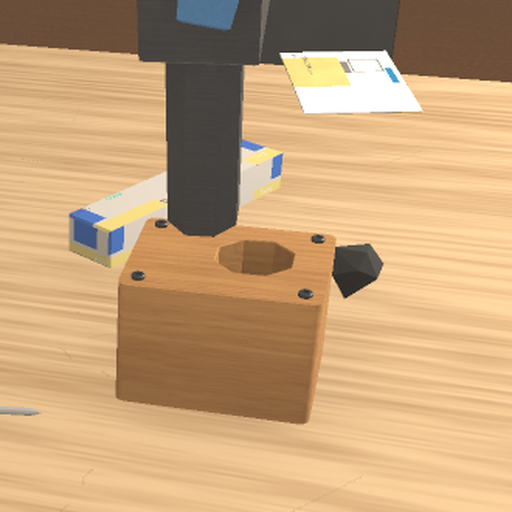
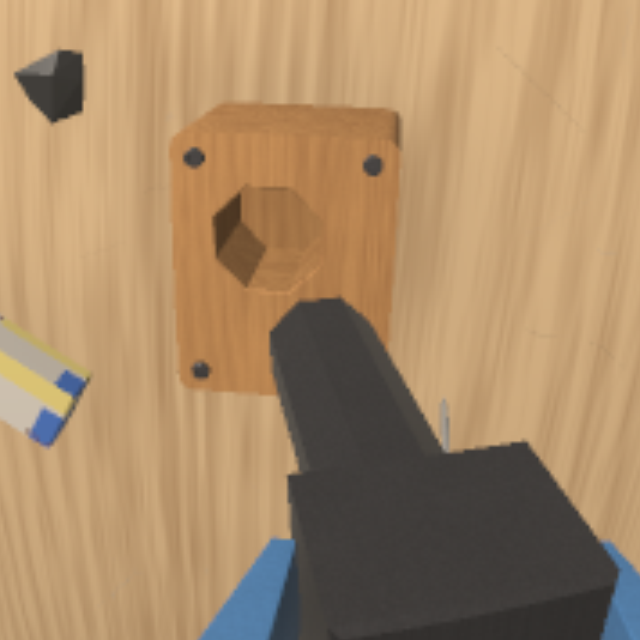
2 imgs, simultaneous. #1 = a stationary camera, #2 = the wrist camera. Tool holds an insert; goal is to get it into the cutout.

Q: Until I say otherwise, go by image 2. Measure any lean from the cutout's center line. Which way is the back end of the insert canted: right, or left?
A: It's canted right.

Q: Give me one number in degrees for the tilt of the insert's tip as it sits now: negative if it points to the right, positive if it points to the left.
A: +15.2°

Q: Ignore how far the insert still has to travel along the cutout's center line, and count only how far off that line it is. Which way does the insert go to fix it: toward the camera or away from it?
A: Toward the camera, 10.0 mm.

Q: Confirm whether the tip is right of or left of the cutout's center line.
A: Right

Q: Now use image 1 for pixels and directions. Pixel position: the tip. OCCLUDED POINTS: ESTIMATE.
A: (203, 213)

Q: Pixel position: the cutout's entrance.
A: (254, 256)

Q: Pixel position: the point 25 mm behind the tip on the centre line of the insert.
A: (204, 145)

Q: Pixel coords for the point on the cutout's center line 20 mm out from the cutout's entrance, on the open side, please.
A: (259, 197)

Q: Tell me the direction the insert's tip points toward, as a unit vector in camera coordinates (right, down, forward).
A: [0.12, 0.65, 0.75]

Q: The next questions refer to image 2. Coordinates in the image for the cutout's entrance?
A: (267, 240)

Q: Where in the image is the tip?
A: (320, 346)

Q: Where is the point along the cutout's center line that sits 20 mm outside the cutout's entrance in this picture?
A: (250, 273)

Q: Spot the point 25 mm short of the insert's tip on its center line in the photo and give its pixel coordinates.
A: (347, 409)

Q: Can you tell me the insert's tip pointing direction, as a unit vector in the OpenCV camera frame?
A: [-0.22, -0.40, 0.89]

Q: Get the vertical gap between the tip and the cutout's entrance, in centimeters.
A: 1.93

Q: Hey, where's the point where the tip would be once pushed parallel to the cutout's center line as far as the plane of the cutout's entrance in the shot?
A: (329, 308)

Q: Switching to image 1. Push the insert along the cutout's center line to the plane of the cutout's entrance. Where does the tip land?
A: (199, 271)
